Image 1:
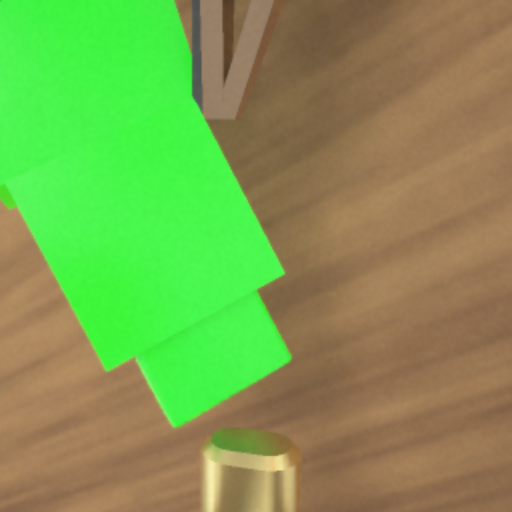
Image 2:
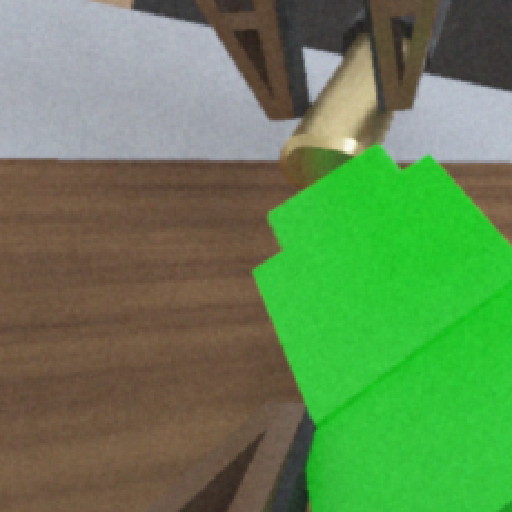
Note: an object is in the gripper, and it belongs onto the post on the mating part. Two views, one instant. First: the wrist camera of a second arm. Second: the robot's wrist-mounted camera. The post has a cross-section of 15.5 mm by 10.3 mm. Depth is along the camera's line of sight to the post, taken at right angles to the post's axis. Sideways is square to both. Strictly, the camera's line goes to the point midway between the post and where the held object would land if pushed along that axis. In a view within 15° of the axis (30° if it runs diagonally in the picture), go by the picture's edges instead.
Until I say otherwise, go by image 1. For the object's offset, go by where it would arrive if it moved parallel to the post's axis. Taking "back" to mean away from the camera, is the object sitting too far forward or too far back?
too far back
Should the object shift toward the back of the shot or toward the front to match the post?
Toward the front
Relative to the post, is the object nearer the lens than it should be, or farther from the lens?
Farther
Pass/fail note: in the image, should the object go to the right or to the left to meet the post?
To the right
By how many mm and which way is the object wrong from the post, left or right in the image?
4.1 mm left
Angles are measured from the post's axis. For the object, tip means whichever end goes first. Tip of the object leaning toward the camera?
Yes
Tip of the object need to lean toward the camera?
No
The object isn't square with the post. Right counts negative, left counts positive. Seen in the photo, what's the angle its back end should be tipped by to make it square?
-29°
